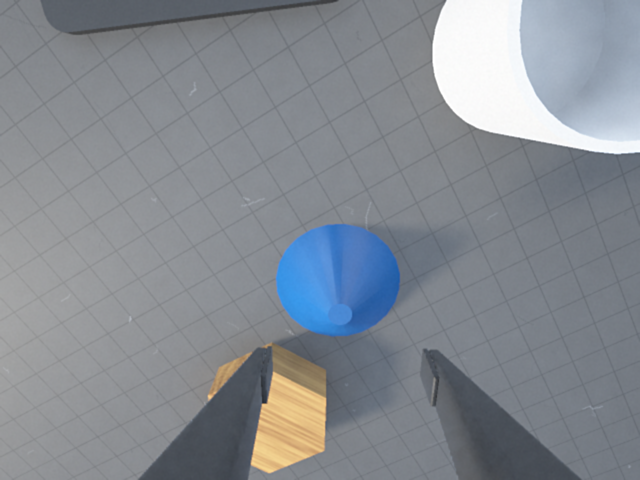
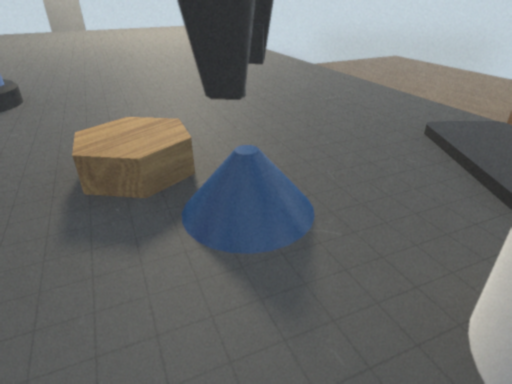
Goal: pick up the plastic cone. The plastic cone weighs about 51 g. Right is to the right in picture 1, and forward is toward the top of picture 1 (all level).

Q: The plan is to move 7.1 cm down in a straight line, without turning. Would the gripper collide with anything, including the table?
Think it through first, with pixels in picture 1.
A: Path of the gripper's tip: (346, 360) to (340, 284)
Height above the table: 7.1 cm to -0.1 cm
After 6.4 cm, a finger hits the plastic cone at (285, 283).
Answer: Yes.
